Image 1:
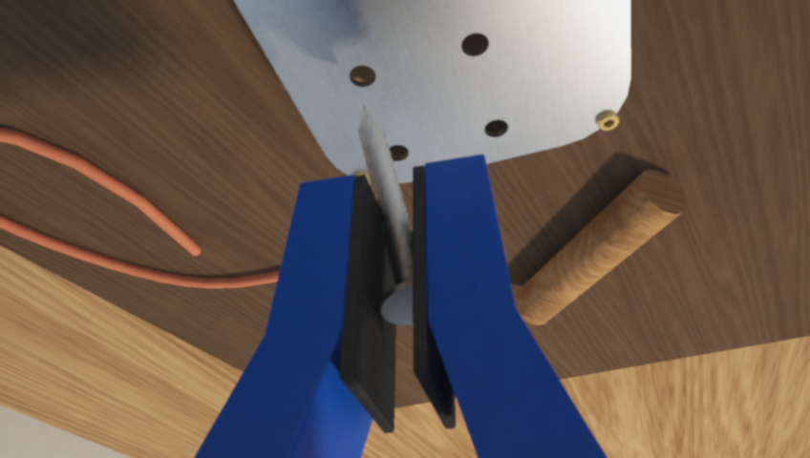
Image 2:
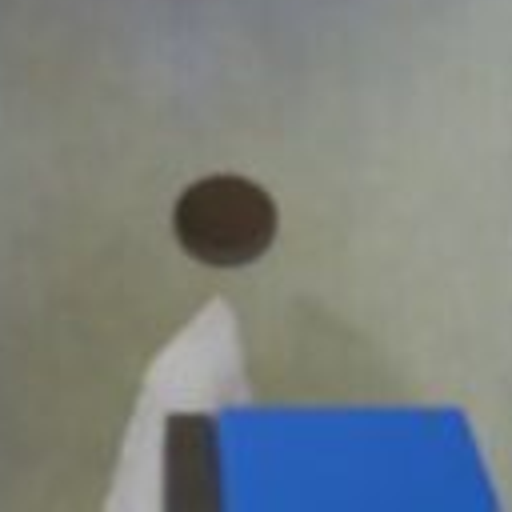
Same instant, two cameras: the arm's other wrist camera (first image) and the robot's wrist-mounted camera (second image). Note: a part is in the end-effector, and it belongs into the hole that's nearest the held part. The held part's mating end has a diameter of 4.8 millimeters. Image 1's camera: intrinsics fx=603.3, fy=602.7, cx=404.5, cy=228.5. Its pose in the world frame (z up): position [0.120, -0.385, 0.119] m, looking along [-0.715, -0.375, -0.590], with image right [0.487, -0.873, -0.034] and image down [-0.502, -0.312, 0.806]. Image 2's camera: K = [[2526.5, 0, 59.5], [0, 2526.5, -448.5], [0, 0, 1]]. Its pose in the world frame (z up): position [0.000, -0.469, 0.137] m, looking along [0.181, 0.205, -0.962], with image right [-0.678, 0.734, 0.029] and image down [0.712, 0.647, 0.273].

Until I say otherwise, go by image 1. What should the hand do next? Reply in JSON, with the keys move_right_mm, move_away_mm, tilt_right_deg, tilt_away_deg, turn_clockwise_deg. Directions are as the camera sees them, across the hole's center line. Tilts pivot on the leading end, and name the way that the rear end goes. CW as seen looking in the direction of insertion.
{"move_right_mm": -0.4, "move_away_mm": -0.5, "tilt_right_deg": -9, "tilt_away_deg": 3, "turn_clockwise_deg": 0}

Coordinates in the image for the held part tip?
(364, 106)

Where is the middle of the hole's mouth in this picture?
(362, 76)

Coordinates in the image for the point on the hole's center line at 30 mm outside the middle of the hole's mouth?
(362, 185)

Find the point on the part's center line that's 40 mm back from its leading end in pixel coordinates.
(406, 265)

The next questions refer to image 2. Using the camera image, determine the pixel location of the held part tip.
(222, 303)

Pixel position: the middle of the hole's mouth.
(225, 221)

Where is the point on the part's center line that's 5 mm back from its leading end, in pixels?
(205, 362)

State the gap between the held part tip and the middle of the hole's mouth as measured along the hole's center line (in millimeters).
8.6 mm

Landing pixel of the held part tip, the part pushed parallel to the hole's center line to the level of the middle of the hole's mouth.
(221, 210)

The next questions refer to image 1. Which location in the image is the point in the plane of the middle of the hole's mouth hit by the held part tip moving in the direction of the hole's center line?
(364, 78)

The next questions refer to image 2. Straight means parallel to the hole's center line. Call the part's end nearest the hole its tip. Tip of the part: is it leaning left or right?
Right.

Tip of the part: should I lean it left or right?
Left.
